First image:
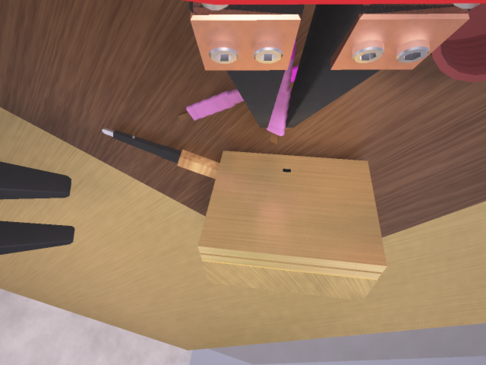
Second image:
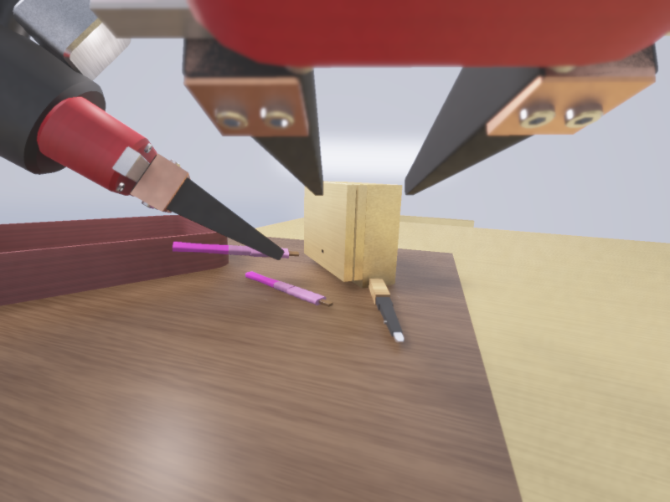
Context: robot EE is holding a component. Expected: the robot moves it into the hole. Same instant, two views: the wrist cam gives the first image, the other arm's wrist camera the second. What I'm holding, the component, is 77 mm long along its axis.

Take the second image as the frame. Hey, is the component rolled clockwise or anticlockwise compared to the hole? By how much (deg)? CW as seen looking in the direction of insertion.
Unclear from this view: probably between 48 degrees clockwise and 1 degree clockwise. A closer look or another angle would help.
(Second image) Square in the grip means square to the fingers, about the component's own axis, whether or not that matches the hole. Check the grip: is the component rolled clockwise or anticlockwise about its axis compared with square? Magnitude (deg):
Hard to tell from this view: probably between 58 degrees clockwise and 11 degrees clockwise. I'd look again from closer, or from another side.
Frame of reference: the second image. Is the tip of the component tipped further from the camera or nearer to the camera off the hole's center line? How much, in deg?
1 degree nearer
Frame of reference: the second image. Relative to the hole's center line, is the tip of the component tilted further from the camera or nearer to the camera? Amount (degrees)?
1 degree nearer
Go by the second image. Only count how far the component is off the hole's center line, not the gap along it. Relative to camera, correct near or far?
Far
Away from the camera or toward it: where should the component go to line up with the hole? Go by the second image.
Away from it
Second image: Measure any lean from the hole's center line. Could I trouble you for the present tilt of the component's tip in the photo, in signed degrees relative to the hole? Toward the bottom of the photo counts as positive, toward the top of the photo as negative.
+8°
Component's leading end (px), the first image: (273, 141)
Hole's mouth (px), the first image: (286, 170)
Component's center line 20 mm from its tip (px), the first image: (277, 110)
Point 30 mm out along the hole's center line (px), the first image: (291, 125)
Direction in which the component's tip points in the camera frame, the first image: [-0.01, 0.55, 0.83]
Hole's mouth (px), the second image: (322, 251)
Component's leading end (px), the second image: (298, 254)
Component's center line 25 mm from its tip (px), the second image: (261, 251)
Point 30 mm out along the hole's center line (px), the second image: (282, 254)
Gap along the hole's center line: 20.8 mm
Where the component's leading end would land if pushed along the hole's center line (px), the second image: (326, 251)
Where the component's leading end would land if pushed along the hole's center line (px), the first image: (272, 171)
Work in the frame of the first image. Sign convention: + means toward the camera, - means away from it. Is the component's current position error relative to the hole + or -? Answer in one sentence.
The error is +.
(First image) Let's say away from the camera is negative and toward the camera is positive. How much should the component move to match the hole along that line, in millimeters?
-1.3 mm
